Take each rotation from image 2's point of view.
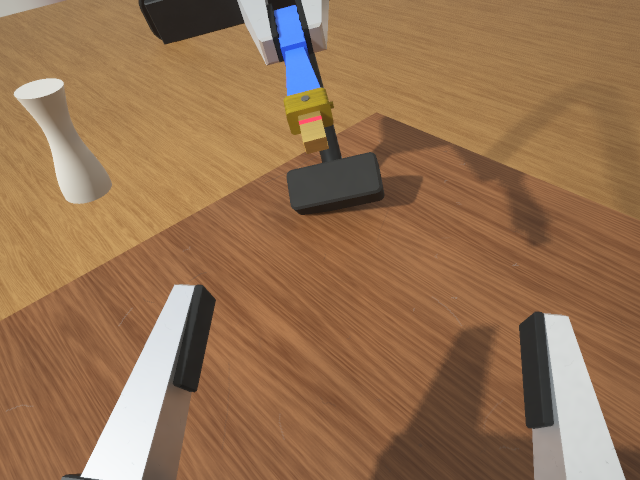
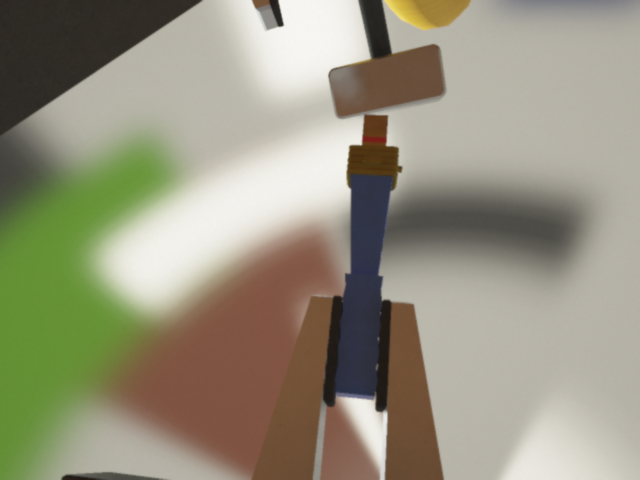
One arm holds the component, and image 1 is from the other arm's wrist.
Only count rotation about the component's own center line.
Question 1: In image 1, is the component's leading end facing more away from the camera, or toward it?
toward
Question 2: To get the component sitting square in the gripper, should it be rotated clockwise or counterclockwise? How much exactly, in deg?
0°
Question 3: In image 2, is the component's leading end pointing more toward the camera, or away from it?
away
